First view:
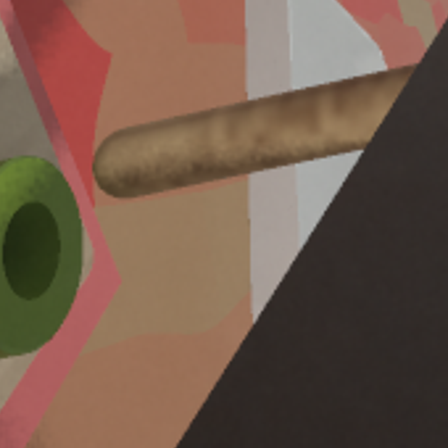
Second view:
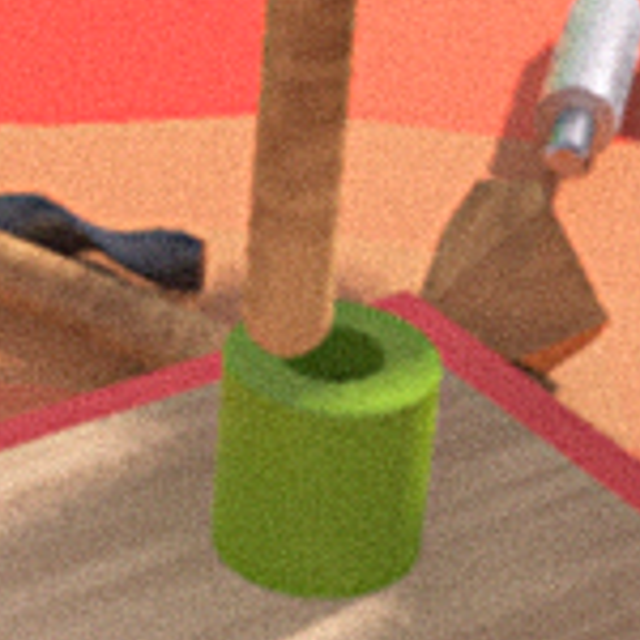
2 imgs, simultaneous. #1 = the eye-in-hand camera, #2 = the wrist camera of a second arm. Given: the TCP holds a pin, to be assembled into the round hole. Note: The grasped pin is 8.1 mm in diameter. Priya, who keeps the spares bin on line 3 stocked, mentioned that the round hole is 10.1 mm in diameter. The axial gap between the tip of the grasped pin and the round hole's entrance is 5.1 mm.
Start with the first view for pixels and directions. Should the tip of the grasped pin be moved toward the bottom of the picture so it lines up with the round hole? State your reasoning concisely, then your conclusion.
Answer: Tip at (98, 169), round hole at (32, 249)
Gap along the axis ≈ 5.1 mm
Pushed straight in, it lands at (59, 177)
Its miss has a component of 65.7 px toward the top of the picture
Scale that way ≈ 9.23 px/mm
Offset = 65.7 / 9.23 = 7.1 mm
Answer: Yes
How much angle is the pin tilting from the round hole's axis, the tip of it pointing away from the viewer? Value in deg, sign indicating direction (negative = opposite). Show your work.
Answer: Tip at (98, 169)
30 mm back along its center line: (338, 117)
If it were straight, that would be at (338, 117)
The difference has a component of 0.0 px toward the viewer
At about 2.59 px/mm, that's 0.0 / 2.59 = 0.0 mm
Its rear end leans asin(0.0 / 30) = 0° that way
Answer: 0
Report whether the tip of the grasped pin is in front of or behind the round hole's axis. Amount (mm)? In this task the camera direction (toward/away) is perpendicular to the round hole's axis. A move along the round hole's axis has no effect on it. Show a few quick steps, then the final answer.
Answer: The first view: tip at (98, 169), round hole at (32, 249)
The second view: tip at (284, 348), round hole at (332, 353)
Let g be the gap along the axis, d the offset away from the first view's camera, and s the offset downward in the first view
s ≈ -7.1 mm
In the first view it looks 7.2 mm out along the axis: 0.82 g + 0.57 d + 0.02 s = 7.2
In the second view it looks -4.4 mm across the axis (right is positive): -0.99 d - 0.17 s = -4.4
Solving: g = 5.0 mm, d = 5.7 mm
Answer: 5.7 mm behind
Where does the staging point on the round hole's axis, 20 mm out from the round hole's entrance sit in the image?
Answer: (201, 214)
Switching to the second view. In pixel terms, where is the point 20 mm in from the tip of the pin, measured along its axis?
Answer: (299, 152)
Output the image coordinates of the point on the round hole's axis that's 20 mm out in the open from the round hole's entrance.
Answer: (349, 163)
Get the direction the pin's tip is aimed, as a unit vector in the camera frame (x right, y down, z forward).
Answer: [-0.06, 0.83, 0.56]
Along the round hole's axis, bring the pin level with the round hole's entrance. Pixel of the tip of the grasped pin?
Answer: (280, 396)
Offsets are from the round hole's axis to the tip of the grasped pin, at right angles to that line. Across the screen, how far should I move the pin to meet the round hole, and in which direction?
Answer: 4.4 mm to the right
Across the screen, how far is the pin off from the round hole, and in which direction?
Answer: 4.4 mm to the left
